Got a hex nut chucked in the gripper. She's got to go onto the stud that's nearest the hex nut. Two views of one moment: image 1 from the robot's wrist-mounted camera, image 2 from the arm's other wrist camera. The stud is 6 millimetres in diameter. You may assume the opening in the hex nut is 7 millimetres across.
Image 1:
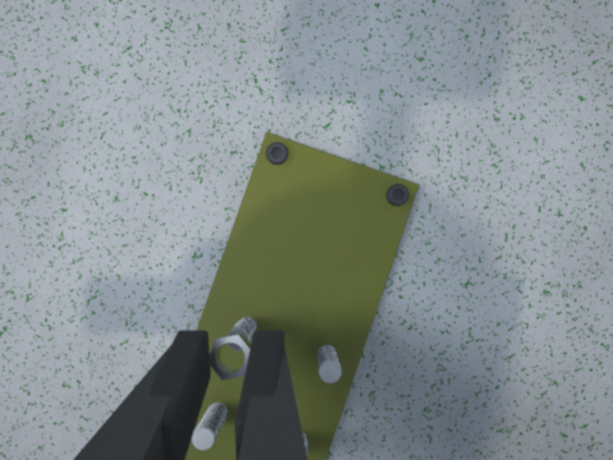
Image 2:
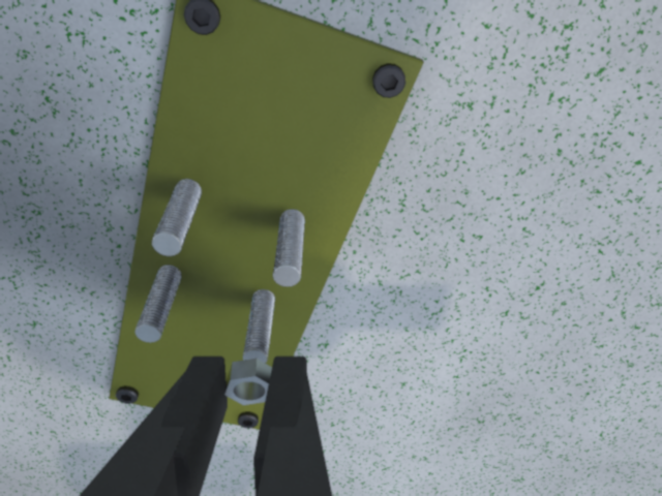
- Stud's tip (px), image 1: (237, 339)
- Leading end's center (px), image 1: (234, 354)
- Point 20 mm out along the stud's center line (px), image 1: (225, 355)
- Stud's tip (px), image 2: (254, 358)
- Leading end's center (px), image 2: (250, 371)
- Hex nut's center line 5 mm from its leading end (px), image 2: (249, 390)
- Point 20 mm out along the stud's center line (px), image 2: (244, 430)
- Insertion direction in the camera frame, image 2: [0.00, -0.59, 0.80]
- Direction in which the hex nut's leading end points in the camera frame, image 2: [-0.05, -0.65, 0.76]
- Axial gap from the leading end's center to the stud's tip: 0.0064 m
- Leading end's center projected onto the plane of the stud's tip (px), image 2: (253, 350)
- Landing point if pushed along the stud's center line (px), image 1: (237, 349)

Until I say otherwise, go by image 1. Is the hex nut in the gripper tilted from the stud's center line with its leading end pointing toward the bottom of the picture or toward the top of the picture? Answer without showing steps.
Down

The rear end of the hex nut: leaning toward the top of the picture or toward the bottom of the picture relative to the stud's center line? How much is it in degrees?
4° up

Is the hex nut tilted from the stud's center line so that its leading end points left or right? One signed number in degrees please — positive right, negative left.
3

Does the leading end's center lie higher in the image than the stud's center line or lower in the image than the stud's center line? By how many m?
0.0027 m lower

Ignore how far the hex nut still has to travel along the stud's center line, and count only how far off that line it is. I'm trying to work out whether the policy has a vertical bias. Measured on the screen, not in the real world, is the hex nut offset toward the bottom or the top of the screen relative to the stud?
Bottom

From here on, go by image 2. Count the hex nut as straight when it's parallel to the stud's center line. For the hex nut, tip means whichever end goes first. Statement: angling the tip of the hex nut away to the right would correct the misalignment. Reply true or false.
true
